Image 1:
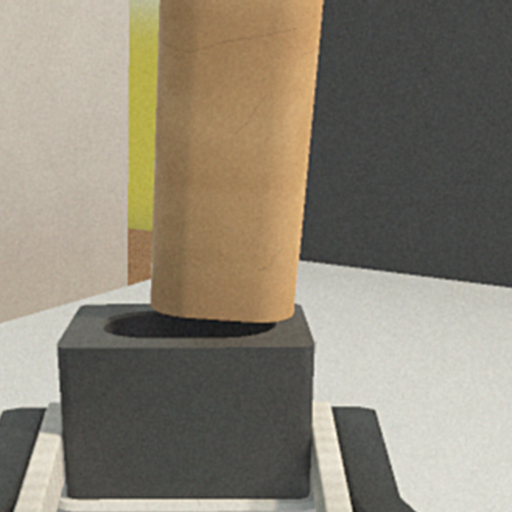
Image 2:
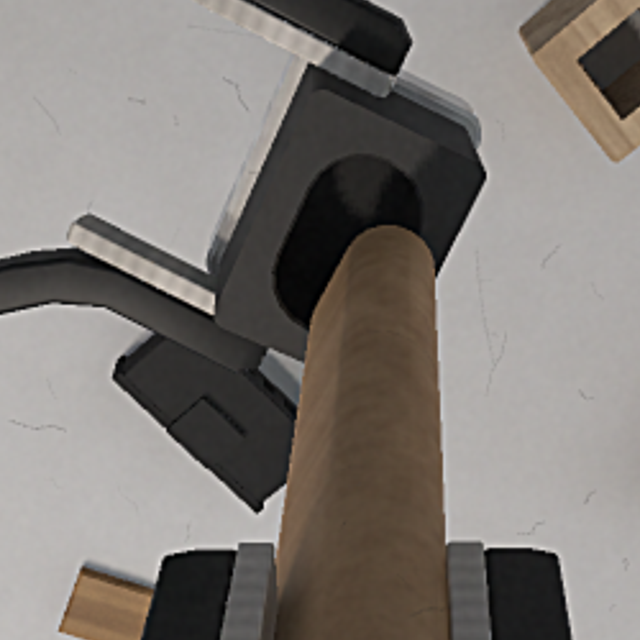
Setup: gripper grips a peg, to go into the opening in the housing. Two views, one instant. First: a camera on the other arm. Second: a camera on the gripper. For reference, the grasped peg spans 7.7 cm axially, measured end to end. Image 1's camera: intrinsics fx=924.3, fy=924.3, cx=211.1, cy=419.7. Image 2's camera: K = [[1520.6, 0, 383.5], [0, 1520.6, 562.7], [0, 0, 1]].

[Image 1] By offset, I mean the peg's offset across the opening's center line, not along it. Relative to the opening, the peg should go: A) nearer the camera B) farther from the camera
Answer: A
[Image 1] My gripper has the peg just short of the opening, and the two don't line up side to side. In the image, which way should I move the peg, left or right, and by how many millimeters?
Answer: Left, 3.8 mm
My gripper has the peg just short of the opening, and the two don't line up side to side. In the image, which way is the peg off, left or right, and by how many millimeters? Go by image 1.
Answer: Right, 3.8 mm
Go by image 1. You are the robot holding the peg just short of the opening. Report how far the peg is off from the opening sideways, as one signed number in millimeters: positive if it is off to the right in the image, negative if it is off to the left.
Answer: +3.8 mm
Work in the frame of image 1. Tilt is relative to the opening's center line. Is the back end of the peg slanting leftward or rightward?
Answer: It slants rightward.
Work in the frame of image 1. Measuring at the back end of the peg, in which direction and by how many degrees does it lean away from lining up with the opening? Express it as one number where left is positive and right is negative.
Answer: -4°
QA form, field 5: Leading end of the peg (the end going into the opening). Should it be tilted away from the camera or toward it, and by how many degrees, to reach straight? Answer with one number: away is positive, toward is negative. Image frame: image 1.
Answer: -3°
